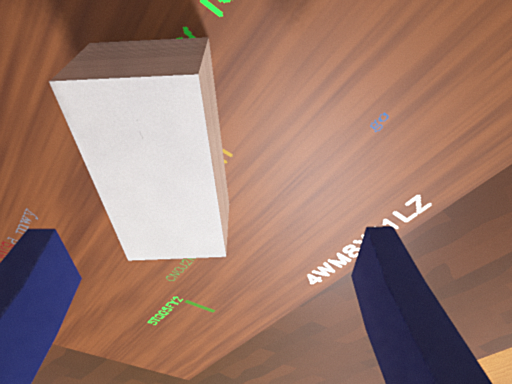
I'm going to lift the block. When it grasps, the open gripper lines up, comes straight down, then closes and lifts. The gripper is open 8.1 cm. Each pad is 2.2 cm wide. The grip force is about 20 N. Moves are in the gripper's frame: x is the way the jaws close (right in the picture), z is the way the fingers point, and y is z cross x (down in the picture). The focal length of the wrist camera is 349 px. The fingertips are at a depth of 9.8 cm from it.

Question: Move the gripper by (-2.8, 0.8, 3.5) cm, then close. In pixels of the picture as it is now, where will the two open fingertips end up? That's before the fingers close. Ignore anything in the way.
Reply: (35, 195) and (255, 194)

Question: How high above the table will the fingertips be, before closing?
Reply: 4.0 cm

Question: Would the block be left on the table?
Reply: Yes.
